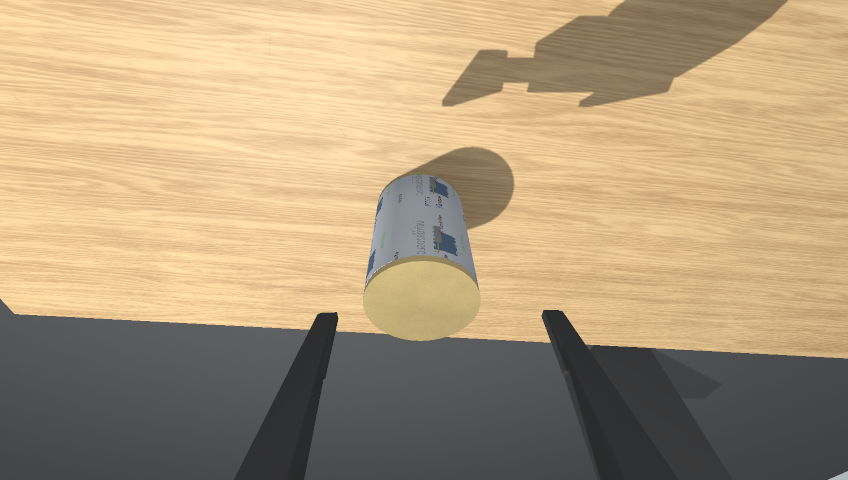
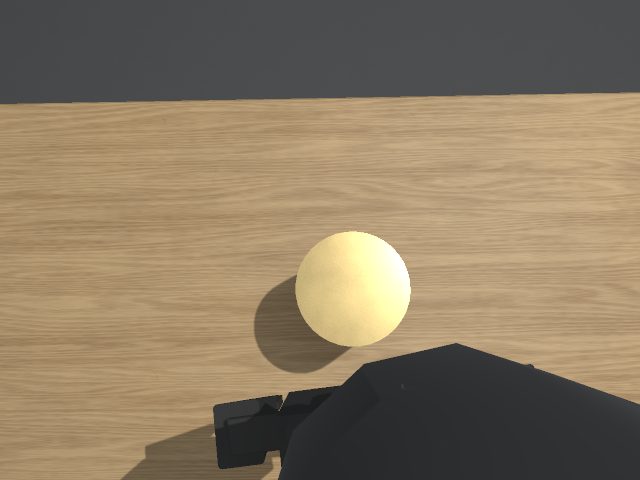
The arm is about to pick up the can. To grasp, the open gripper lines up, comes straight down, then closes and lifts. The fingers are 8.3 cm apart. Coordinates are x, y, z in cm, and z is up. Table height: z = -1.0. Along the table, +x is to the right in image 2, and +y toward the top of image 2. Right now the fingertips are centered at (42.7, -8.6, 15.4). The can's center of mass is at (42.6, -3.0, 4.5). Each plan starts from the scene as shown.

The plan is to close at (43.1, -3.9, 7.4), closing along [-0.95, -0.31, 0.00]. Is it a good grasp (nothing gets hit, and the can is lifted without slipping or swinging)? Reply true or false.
true

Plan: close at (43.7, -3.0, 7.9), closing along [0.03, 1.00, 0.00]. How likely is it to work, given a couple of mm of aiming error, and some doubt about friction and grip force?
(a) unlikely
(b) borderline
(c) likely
c

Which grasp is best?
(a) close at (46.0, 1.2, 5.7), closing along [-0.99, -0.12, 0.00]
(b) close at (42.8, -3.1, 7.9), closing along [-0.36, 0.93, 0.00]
(b)

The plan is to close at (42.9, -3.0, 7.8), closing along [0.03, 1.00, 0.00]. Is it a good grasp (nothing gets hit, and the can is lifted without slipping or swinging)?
Yes

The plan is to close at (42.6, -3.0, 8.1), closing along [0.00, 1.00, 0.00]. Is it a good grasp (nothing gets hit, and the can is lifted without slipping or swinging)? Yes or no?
Yes

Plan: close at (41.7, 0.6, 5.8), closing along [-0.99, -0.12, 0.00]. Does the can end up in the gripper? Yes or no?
No

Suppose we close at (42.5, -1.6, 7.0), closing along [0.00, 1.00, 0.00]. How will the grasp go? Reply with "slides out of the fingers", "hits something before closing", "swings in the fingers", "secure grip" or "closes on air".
hits something before closing

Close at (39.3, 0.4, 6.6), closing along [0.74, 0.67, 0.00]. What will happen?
The fingers miss it, and close on air.

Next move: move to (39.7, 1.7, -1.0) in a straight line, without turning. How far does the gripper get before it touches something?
About 6.6 cm

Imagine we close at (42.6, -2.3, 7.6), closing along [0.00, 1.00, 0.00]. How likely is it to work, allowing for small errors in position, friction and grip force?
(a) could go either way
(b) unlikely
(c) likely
a

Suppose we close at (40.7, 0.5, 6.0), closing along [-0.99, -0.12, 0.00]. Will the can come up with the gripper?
No.

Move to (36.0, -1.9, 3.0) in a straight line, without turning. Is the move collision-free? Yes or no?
No

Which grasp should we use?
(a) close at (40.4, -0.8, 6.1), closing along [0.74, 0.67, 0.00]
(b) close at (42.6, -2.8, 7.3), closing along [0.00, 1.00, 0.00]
(b)

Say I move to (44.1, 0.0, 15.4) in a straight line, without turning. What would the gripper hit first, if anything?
Nothing

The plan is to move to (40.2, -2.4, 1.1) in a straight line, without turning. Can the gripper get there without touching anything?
No.
